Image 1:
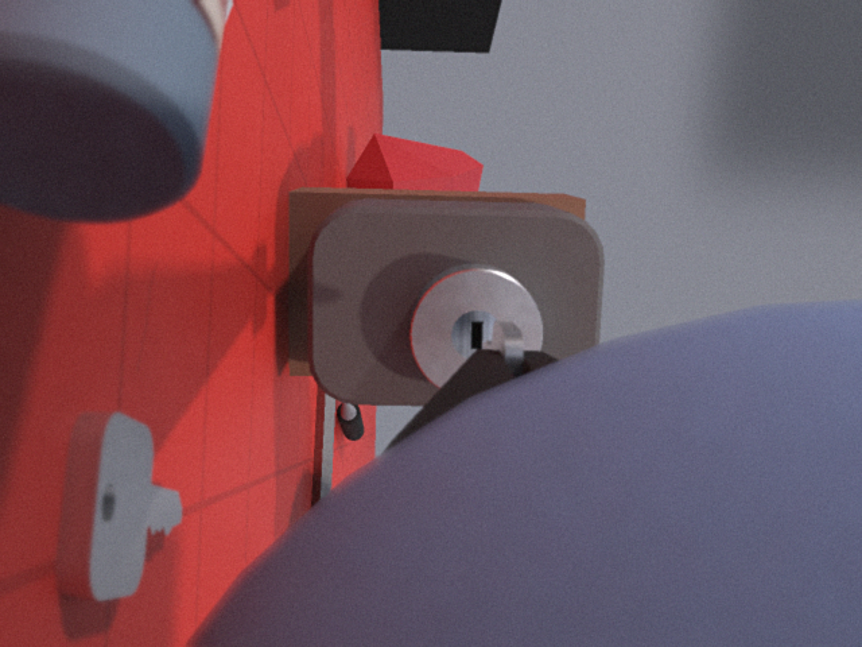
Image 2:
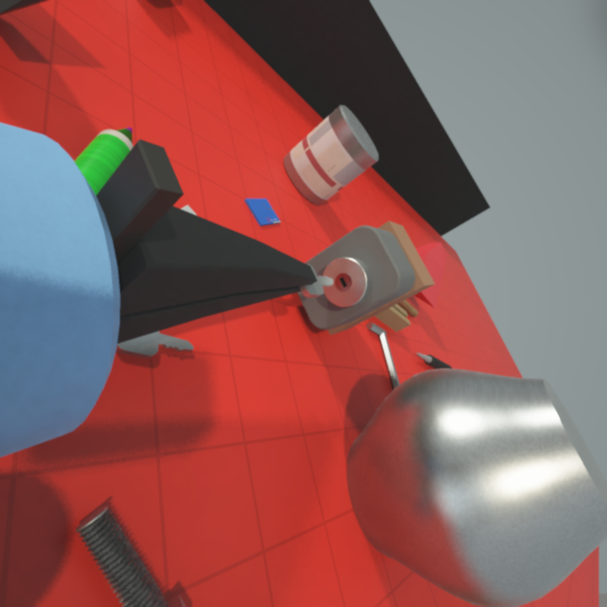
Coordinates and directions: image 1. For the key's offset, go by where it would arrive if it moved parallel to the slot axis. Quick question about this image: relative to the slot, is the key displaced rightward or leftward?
It's displaced rightward.
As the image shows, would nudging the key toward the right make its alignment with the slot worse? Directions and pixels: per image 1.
Yes
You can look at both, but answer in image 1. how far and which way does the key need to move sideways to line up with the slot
1.0 mm left
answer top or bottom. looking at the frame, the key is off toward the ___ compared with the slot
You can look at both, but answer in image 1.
top
